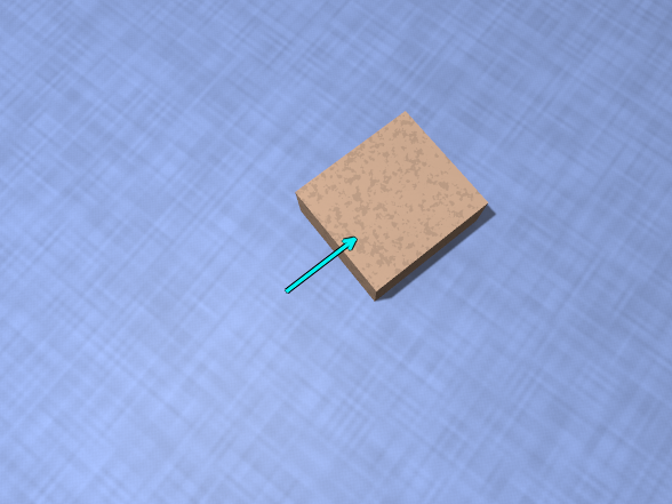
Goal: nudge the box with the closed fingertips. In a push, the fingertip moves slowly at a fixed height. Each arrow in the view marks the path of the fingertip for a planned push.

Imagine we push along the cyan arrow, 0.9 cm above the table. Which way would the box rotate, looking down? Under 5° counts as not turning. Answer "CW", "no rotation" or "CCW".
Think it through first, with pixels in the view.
The push goes from (287, 290) to (354, 239).
In the view, it goes mostly right.
The center of mass is at (389, 207).
The push's line passes through the center of mass.
Pushing right, through the center of mass, slides it with almost no turn.
Answer: no rotation
